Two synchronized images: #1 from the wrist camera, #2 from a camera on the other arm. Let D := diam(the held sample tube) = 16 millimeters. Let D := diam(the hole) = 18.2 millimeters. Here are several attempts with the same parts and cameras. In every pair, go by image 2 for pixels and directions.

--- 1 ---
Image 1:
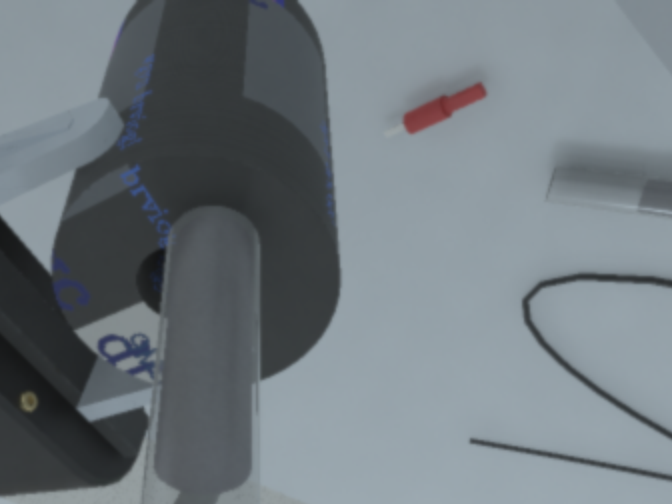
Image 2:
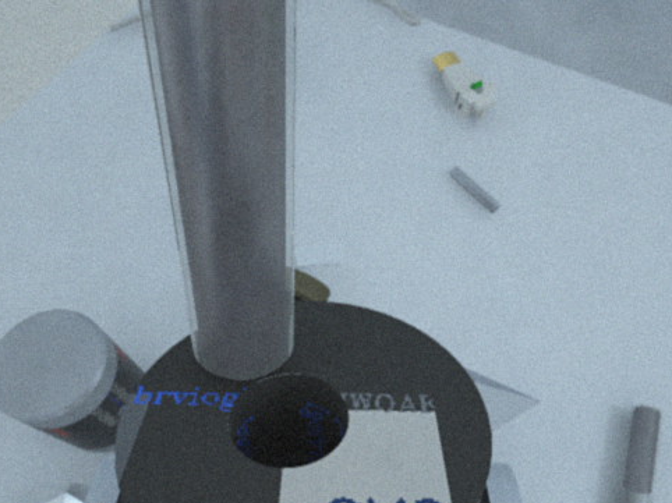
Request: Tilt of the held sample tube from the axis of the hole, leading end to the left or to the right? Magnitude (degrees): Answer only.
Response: 3 degrees left
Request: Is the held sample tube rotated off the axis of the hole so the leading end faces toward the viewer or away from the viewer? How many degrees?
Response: 1 degree away
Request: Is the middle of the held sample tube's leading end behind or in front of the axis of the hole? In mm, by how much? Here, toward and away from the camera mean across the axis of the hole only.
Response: 12.7 mm behind
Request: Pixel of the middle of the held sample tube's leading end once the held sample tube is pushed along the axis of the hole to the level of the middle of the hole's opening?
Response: (246, 363)
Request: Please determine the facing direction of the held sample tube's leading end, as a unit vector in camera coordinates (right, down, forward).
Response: [-0.04, 0.75, 0.66]

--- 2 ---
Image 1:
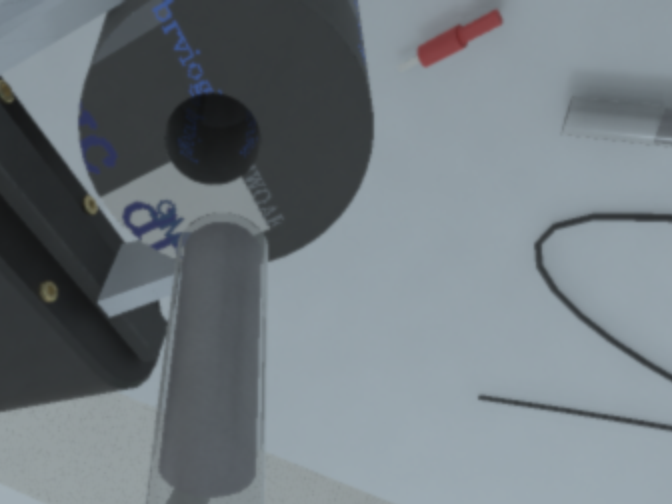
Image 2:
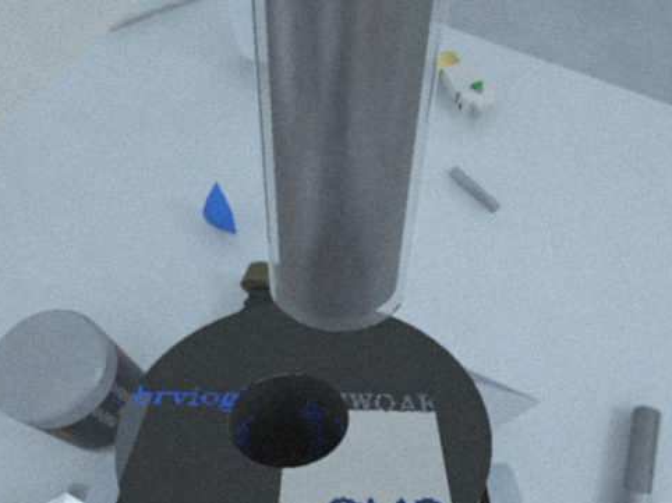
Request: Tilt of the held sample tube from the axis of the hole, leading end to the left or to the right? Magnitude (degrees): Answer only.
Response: 1 degree left
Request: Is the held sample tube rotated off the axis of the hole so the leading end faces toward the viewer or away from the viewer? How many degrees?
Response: 1 degree away
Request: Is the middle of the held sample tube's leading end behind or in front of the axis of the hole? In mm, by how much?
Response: 0.8 mm in front
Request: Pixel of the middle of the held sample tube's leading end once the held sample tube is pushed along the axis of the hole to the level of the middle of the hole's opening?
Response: (336, 419)
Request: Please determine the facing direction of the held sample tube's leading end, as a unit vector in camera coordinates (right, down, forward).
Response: [0.00, 0.75, 0.66]

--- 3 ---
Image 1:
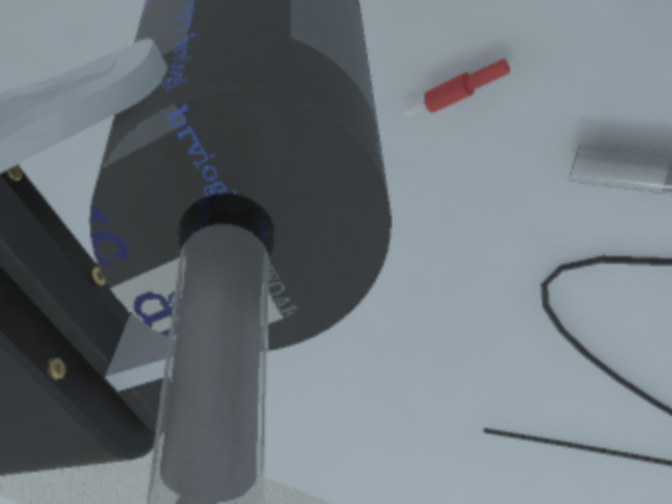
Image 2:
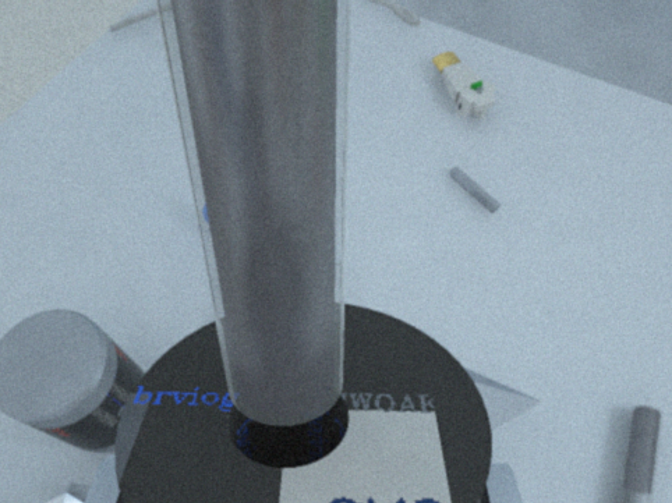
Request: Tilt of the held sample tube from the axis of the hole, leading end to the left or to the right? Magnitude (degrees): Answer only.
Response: 0 degrees
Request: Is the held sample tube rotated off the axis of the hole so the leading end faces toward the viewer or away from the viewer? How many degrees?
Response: 0 degrees
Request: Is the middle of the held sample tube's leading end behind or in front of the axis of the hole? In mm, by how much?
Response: 0.0 mm
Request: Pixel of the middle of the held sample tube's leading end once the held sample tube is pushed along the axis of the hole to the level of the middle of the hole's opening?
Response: (288, 416)
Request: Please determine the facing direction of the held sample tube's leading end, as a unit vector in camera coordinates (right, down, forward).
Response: [0.02, 0.76, 0.65]

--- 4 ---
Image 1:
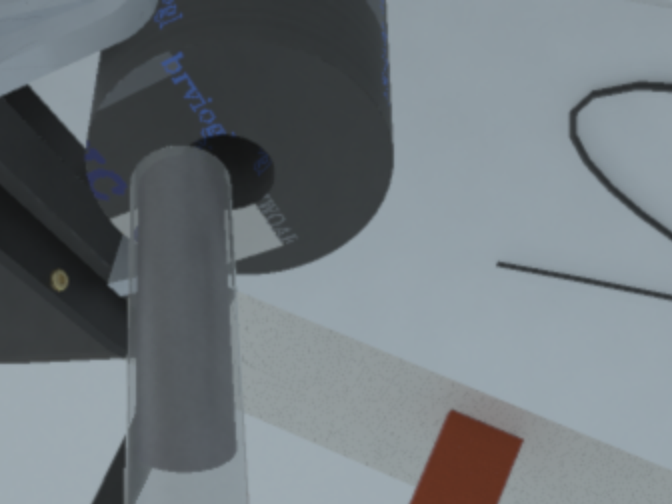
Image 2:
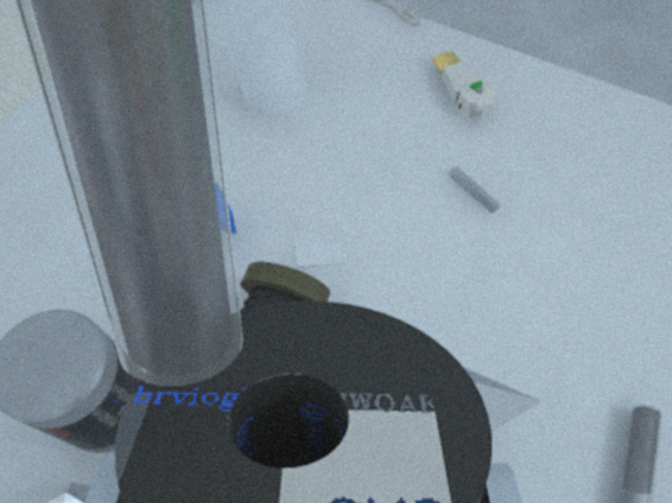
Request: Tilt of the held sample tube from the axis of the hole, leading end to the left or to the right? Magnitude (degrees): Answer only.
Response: 2 degrees left
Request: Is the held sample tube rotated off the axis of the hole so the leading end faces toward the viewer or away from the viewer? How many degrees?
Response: 5 degrees toward
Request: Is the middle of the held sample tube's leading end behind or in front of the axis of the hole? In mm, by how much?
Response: 3.5 mm behind
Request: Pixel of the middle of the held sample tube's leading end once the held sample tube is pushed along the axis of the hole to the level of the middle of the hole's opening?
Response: (200, 415)
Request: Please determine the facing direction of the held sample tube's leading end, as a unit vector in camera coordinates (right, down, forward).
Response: [0.01, 0.82, 0.58]
